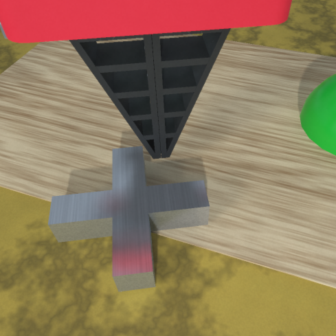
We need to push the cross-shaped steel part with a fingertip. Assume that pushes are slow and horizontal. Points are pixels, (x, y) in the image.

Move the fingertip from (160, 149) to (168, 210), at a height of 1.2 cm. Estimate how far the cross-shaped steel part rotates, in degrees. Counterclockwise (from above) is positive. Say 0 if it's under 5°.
-23
